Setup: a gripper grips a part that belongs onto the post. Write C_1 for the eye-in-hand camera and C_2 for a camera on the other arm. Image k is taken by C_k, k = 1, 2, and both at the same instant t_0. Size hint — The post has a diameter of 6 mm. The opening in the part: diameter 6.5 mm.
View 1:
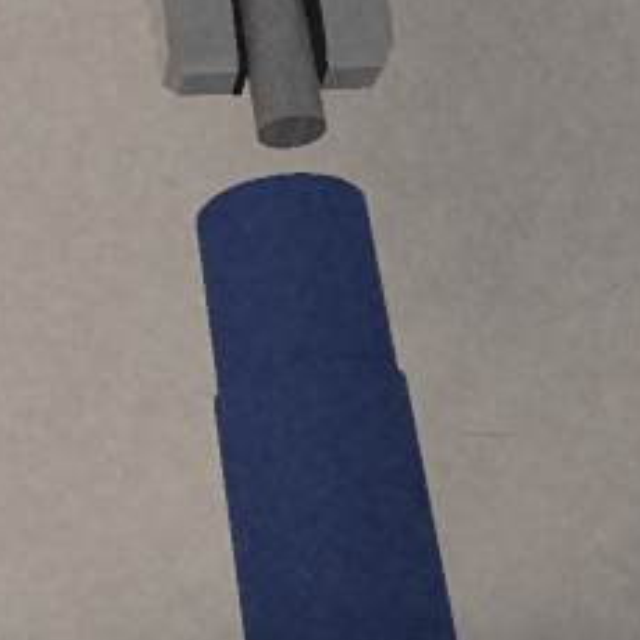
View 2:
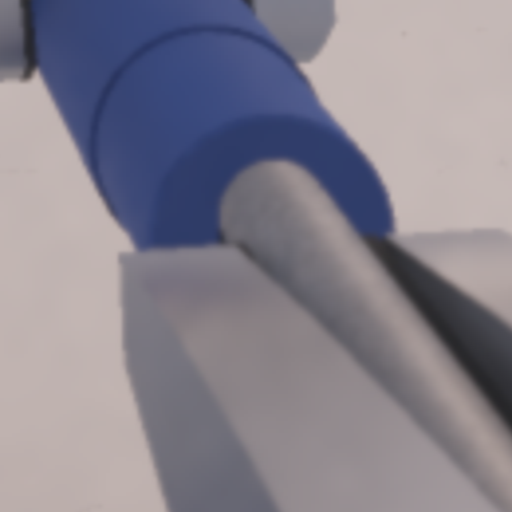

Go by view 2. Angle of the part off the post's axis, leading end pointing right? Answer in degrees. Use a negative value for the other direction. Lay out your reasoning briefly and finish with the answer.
Leading end at [273, 241]
30 mm back along its center line: [164, 79]
If it were straight, that would be at [164, 79]
The difference has a component of 0.0 px left
At about 14.01 px/mm, that's 0.0 / 14.01 = 0.0 mm
Its rear end leans asin(0.0 / 30) = 0° that way
=> 0

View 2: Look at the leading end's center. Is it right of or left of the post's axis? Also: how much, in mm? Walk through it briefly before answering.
Leading end at [273, 241], post at [273, 215]
Gap along the axis ≈ 5.6 mm
Pushed straight on, it lands at [299, 280]
Its miss has a component of 25.3 px right
Scale that way ≈ 17.92 px/mm
Offset = 25.3 / 17.92 = 1.4 mm
=> Right, 1.4 mm

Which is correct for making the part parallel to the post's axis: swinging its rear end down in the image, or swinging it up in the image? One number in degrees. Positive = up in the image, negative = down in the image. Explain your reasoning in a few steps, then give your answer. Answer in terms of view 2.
Leading end at [273, 241]
30 mm back along its center line: [164, 79]
If it were straight, that would be at [164, 79]
The difference has a component of 0.0 px up in the image
At about 14.14 px/mm, that's 0.0 / 14.14 = 0.0 mm
Its rear end leans asin(0.0 / 30) = 0° that way
=> 0

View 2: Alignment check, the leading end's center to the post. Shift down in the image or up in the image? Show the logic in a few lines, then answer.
Leading end at [273, 241], post at [273, 215]
Gap along the axis ≈ 5.6 mm
Pushed straight on, it lands at [299, 280]
Its miss has a component of 65.6 px down in the image
Scale that way ≈ 18.12 px/mm
Offset = 65.6 / 18.12 = 3.6 mm
=> Up

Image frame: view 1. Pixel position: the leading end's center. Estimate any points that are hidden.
[280, 210]

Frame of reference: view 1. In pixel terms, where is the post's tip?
[292, 132]

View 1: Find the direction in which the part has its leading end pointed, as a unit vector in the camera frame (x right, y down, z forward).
[-0.07, -0.86, 0.50]

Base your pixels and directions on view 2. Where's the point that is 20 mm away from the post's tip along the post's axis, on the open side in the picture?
[193, 99]

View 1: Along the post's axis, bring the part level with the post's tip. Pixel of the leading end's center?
[270, 152]

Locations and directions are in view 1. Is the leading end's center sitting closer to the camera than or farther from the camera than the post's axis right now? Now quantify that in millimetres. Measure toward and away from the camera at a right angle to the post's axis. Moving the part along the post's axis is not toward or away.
Farther, 3.3 mm

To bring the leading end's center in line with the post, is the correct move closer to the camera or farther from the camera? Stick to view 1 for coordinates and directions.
Closer
